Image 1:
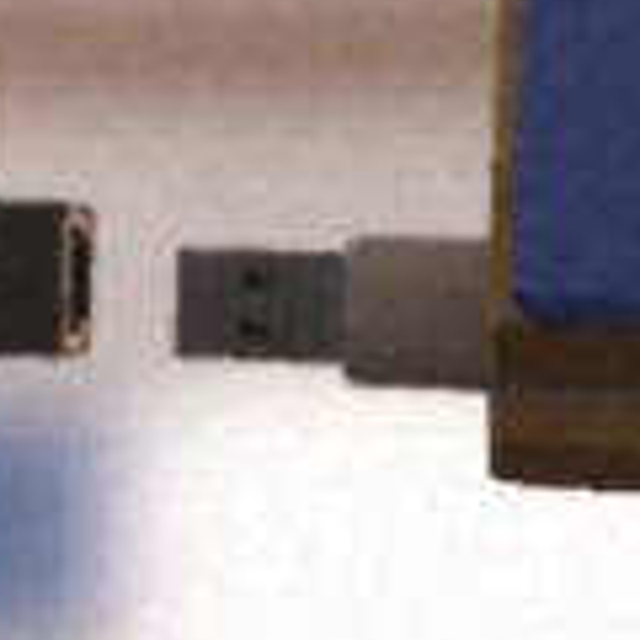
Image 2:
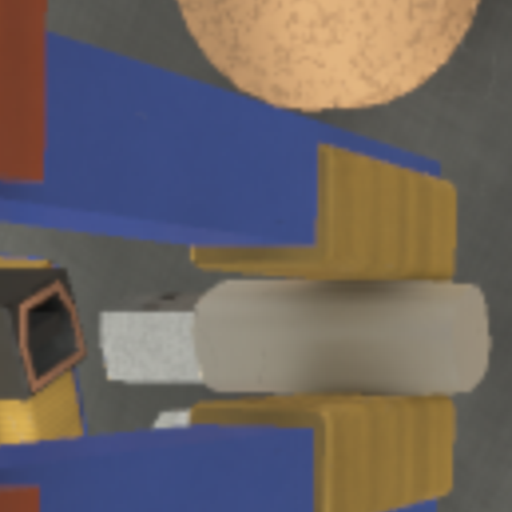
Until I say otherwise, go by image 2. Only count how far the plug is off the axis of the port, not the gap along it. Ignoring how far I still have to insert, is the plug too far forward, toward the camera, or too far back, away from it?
It's too far back.
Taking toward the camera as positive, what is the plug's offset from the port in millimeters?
-2 mm
